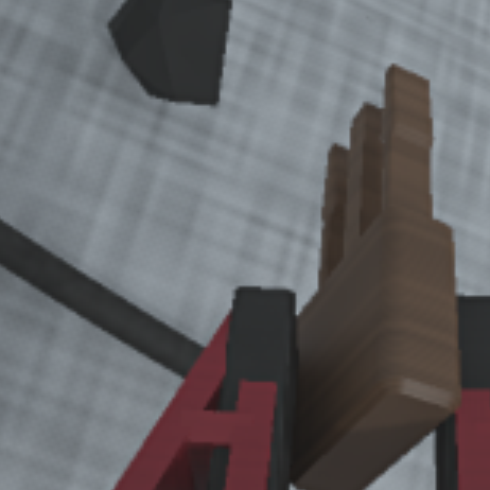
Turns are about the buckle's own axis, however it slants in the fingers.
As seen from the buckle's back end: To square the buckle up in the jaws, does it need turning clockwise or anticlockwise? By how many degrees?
anticlockwise, 27.3°
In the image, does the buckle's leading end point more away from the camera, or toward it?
away
